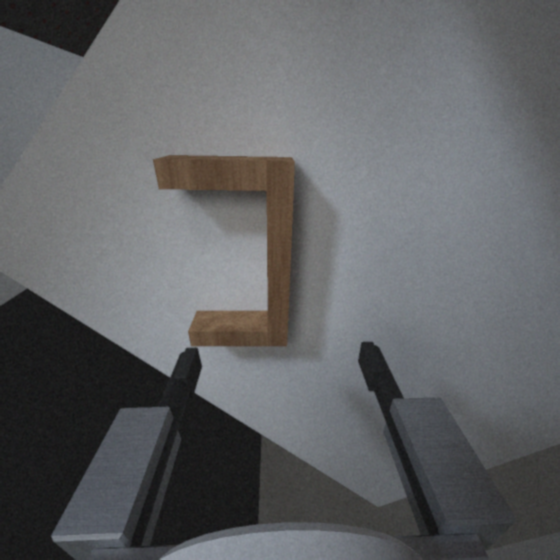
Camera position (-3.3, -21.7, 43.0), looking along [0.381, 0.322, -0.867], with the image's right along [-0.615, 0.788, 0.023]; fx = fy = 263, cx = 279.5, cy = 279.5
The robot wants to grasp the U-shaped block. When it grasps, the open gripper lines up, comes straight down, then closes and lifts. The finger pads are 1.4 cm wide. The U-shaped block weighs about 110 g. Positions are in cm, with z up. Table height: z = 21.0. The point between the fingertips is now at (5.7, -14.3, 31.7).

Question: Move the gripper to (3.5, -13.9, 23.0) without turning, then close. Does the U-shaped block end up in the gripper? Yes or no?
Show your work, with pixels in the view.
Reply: Open fingertips: (241, 267) and (352, 263)
Their height above the table: 2.0 cm
Way in: clear.
The fingers overlap it by 1.2 cm from their tips.
Width at the pads: 1.8 cm
Once gripped, the pads press on it head-on.
Weight: about 110 g
Center of mass: (253, 262), 2.1 cm horizontally from the middle of where it's gripped
The pads can hold that.
Answer: Yes
